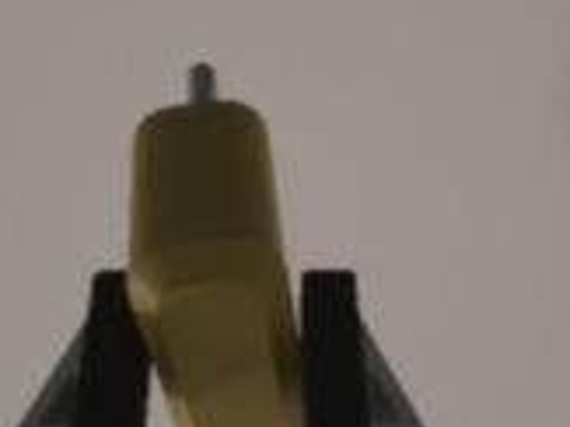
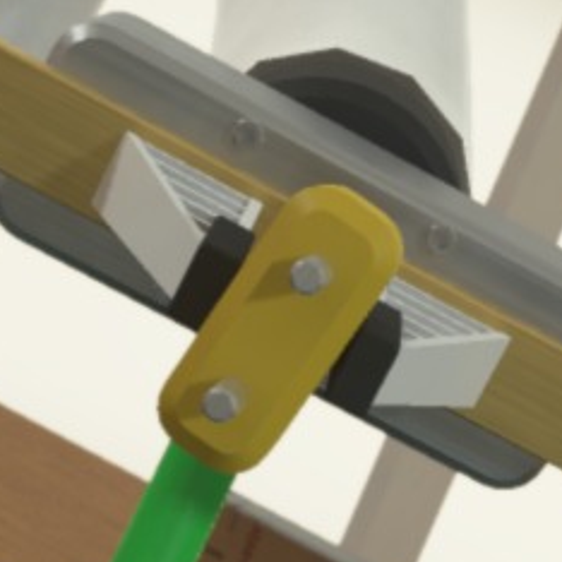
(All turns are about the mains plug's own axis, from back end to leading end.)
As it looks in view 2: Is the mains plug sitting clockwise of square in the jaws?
Yes
